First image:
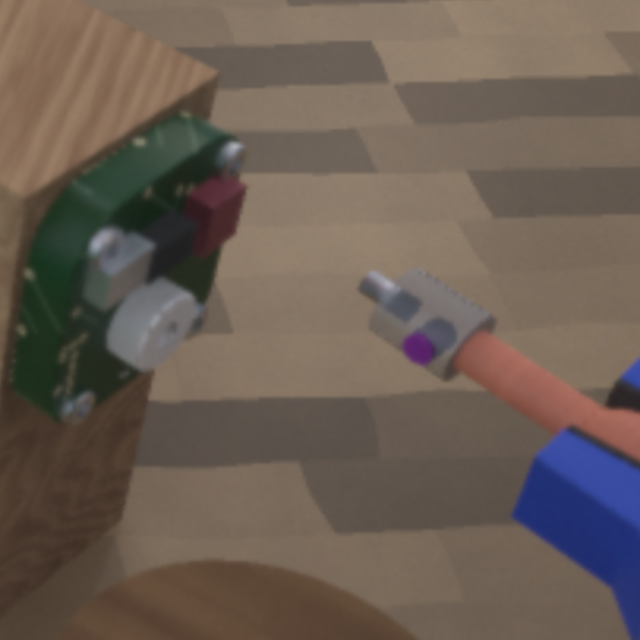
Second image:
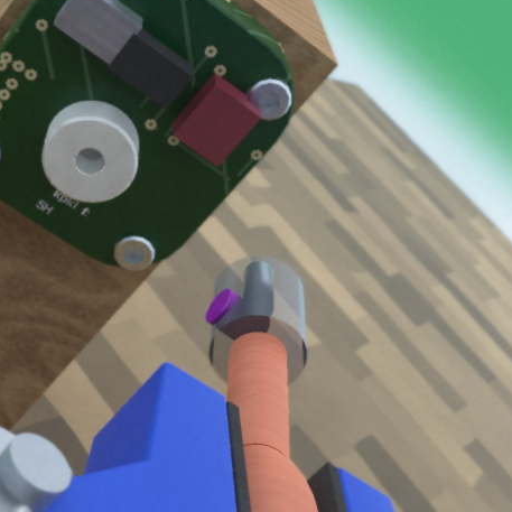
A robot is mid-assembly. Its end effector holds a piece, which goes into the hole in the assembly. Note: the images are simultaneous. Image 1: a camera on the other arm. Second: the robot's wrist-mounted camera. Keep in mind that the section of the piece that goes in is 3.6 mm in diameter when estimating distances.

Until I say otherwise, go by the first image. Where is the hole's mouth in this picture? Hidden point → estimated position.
(167, 334)
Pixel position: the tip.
(366, 280)
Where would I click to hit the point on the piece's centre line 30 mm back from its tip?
(557, 408)
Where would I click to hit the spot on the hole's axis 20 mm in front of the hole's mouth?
(287, 408)
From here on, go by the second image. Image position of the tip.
(258, 272)
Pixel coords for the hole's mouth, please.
(89, 161)
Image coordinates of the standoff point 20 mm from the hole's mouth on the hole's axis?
(77, 237)
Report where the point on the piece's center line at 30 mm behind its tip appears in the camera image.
(256, 438)
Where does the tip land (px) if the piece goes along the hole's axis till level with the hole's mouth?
(250, 210)
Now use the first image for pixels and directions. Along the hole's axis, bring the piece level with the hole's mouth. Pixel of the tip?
(270, 227)
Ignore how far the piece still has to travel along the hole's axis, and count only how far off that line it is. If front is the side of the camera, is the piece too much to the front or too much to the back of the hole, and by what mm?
Too much to the back, 10.8 mm.
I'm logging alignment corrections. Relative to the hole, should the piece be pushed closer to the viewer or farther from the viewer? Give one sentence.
It should be pushed closer to the viewer.
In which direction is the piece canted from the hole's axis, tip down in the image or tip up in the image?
Up
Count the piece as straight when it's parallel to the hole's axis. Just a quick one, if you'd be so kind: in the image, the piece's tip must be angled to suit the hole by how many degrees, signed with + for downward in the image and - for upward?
+4°
